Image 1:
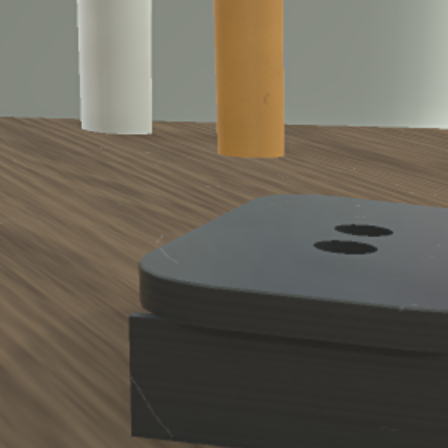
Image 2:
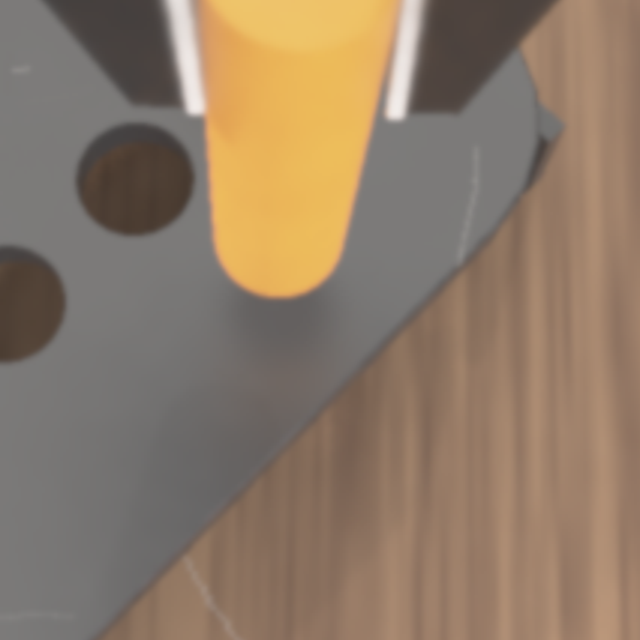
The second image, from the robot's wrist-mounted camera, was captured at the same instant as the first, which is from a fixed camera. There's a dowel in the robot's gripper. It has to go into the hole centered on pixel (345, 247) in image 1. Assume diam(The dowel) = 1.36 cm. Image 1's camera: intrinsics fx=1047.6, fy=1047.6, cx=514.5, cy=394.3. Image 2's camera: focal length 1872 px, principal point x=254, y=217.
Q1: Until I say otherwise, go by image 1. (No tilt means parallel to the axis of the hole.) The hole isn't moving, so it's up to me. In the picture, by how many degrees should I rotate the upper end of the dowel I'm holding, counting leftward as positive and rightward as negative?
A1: -2°
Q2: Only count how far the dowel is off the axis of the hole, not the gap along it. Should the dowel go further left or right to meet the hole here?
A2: right
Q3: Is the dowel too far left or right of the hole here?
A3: left
